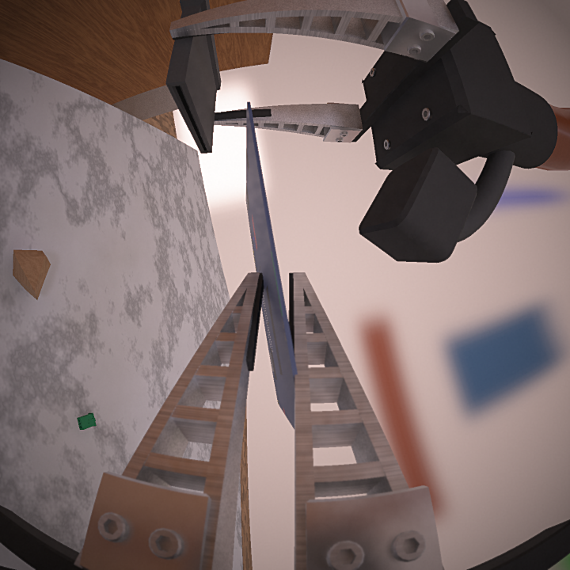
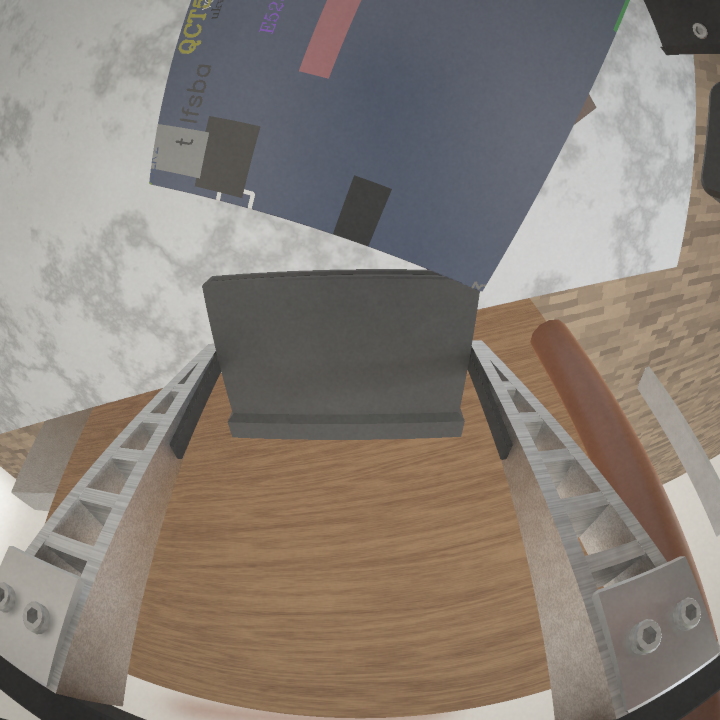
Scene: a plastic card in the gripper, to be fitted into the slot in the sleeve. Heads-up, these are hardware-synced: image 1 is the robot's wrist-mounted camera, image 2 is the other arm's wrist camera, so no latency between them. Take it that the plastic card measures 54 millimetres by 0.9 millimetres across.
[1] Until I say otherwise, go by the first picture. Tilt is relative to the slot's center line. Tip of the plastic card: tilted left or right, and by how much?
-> Left by 5°
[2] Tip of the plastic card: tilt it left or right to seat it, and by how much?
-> Right by 5°
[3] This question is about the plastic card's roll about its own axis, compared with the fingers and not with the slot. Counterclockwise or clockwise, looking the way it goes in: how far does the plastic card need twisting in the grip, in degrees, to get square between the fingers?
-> counterclockwise, 8 degrees
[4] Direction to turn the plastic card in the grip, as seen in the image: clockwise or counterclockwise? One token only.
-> counterclockwise
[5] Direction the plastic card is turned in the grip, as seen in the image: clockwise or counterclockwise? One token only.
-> clockwise
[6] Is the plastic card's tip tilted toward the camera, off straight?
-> No.
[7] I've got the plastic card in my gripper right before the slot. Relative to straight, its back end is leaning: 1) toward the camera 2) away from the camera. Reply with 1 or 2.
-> 1
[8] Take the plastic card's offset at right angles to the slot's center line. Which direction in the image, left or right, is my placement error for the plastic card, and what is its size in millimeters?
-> Right, 19.8 mm
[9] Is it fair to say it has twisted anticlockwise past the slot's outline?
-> No
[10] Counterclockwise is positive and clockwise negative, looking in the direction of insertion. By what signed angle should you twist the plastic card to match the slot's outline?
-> +2°
